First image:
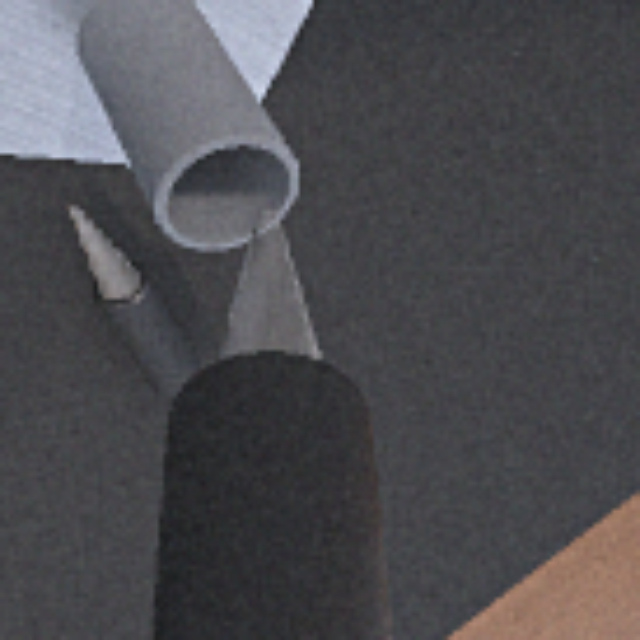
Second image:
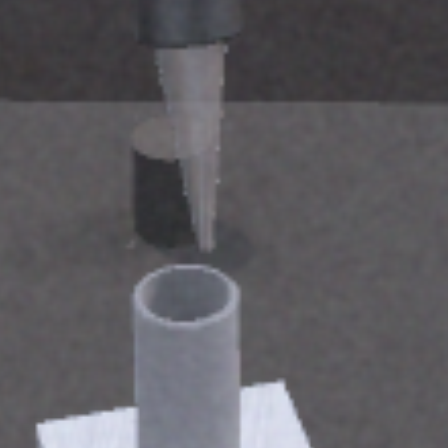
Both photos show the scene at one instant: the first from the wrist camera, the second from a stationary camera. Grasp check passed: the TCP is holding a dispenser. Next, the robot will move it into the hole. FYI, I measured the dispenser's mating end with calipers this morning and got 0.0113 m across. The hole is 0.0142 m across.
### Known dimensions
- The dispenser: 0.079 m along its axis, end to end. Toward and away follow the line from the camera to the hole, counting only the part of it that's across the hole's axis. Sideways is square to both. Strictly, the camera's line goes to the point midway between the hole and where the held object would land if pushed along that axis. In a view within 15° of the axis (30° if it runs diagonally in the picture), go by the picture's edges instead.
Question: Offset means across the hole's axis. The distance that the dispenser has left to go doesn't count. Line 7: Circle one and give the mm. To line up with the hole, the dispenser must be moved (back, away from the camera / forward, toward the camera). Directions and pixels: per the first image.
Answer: Back, away from the camera, 2 mm

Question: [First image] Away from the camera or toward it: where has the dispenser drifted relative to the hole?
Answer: Toward it

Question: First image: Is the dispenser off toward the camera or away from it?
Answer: toward

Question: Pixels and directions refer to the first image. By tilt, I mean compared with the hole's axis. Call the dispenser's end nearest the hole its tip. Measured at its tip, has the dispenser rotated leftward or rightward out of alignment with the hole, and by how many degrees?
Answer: Rightward, 14°

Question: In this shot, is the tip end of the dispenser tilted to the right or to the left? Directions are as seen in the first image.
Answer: It's tilted to the right.

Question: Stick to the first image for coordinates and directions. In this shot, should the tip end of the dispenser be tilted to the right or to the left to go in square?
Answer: It should be tilted to the left.

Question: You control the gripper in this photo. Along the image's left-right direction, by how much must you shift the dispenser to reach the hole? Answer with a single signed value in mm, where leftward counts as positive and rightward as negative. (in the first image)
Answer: +2 mm

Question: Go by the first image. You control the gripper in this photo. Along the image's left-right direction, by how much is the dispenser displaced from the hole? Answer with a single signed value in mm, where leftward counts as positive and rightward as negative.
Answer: -2 mm

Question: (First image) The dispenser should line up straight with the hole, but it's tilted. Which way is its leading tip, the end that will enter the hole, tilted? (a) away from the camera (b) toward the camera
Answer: a

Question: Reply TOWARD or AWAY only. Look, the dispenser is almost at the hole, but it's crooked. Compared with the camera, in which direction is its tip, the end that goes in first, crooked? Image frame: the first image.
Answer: AWAY

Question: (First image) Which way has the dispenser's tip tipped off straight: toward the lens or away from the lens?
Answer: Away from the lens, by 16°.
